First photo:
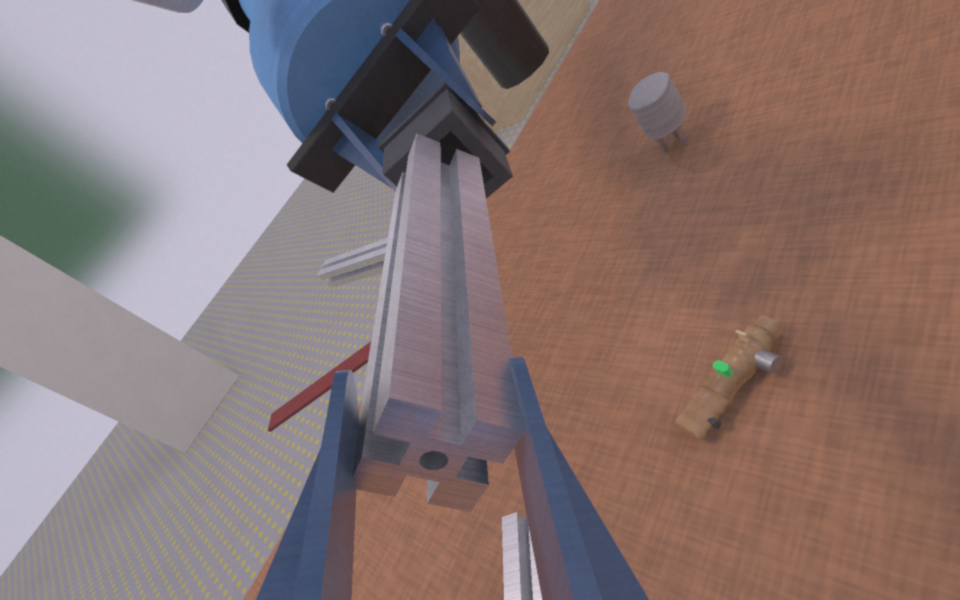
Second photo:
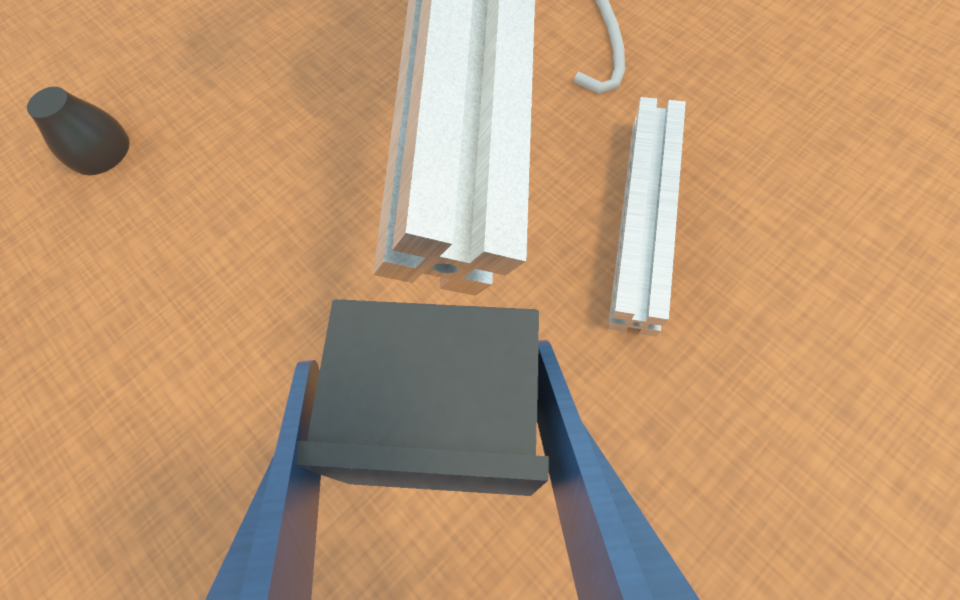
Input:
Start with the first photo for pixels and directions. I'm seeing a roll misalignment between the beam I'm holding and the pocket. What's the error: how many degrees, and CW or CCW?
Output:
26° CCW

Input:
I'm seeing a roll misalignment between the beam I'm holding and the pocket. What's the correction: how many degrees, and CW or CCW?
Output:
26° CW

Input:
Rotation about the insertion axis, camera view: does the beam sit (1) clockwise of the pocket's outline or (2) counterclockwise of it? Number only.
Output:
2

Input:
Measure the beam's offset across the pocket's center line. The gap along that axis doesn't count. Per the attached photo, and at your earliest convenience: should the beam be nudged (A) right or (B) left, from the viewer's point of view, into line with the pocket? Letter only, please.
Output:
A

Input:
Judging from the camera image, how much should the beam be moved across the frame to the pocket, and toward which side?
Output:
3.9 mm toward the right

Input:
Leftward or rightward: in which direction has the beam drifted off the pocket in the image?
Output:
Leftward

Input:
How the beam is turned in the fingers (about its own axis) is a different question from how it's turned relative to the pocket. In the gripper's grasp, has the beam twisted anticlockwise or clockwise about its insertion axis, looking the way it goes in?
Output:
Clockwise

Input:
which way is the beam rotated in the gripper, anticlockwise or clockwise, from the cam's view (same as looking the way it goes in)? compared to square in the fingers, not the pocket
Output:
clockwise

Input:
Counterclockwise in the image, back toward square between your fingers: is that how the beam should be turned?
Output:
Yes

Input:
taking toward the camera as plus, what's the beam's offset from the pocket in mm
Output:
+5.2 mm

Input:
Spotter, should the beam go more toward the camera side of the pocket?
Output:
No

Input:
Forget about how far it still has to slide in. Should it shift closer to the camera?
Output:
No

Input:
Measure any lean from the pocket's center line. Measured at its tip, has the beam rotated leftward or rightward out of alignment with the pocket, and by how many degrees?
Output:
Rightward, 2°

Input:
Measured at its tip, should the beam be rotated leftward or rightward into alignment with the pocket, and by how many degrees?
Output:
Leftward, 2°

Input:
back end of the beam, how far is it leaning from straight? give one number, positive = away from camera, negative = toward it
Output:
-3°

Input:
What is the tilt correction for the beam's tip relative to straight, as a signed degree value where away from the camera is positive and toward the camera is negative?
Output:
-3°

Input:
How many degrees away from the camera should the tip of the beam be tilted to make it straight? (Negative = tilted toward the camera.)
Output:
-3°
